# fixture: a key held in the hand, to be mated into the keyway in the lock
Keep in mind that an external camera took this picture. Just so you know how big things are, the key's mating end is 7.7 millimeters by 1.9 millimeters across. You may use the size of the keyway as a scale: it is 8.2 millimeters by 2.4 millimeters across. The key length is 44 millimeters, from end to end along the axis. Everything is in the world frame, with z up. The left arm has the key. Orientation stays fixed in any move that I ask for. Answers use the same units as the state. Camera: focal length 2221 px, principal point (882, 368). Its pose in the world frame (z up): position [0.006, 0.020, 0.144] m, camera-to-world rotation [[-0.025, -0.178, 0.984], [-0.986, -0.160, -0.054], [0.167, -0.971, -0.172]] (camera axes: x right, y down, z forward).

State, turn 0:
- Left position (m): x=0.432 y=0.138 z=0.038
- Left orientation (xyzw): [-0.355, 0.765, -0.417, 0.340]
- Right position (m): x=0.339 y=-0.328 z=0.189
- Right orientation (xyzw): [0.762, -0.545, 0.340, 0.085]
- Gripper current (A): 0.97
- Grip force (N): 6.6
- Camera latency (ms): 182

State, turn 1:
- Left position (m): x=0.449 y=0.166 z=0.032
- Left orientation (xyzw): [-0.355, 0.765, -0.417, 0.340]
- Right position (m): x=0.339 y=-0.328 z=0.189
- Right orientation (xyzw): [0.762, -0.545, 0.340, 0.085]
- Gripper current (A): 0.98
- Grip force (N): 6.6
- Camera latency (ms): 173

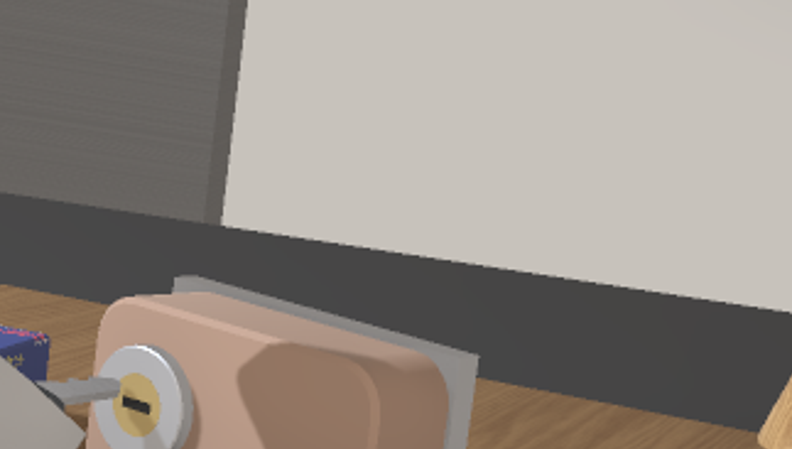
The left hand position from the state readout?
x=0.449 y=0.166 z=0.032
